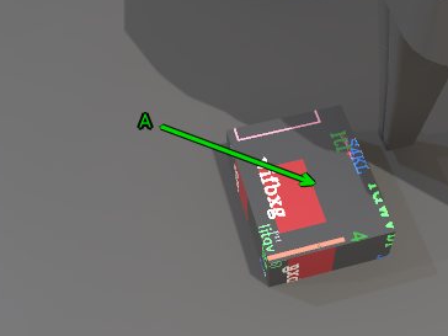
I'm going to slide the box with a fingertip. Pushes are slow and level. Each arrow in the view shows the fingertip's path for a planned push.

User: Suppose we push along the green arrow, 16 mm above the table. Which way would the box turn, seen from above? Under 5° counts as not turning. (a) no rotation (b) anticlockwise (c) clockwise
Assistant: c
